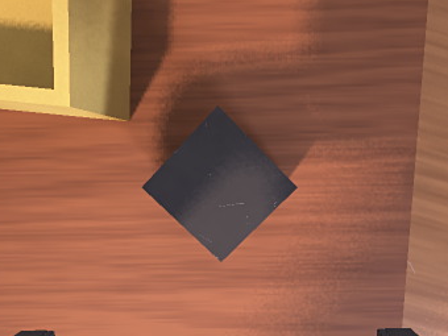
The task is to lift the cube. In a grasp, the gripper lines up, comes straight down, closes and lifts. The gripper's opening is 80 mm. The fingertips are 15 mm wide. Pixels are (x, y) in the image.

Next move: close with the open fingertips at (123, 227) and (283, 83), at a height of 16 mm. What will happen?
It's held firmly, and lifts cleanly.
